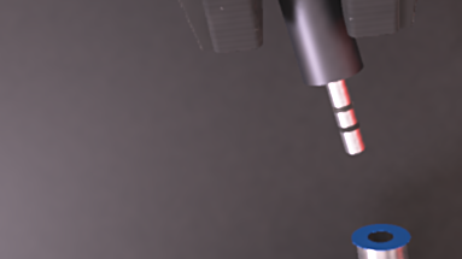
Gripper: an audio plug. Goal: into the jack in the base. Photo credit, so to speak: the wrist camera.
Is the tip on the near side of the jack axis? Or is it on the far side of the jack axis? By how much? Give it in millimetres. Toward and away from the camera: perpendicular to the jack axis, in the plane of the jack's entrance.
far side, 7 mm

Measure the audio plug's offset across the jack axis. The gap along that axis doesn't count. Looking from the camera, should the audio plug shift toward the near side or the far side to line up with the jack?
Near side

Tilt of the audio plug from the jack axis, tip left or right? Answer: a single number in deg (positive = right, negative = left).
9

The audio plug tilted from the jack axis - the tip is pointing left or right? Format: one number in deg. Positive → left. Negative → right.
-9

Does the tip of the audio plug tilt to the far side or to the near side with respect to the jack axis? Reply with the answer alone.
far side

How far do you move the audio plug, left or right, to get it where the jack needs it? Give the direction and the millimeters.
2 mm right

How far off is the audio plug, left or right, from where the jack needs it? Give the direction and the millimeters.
2 mm left

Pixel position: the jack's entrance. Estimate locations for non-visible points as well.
(380, 236)

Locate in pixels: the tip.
(356, 151)

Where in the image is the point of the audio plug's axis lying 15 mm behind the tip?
(331, 67)

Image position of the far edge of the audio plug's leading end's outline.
(356, 148)

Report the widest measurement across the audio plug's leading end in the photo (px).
14 px

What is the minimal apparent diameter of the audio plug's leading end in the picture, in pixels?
6 px

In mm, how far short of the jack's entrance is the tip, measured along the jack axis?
11 mm

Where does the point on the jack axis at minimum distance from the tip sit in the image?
(371, 163)

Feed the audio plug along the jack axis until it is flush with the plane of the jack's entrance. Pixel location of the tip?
(365, 219)

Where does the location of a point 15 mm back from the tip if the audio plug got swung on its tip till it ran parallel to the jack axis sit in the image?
(345, 62)
